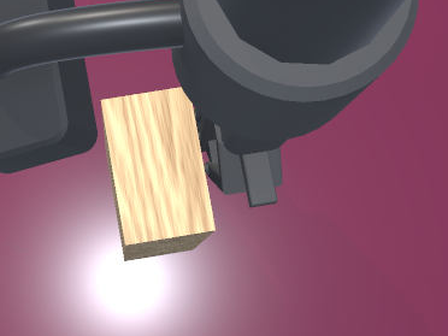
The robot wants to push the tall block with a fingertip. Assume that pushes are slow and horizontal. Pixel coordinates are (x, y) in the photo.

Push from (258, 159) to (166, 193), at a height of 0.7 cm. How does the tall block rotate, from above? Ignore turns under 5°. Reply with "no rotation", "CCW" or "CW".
no rotation
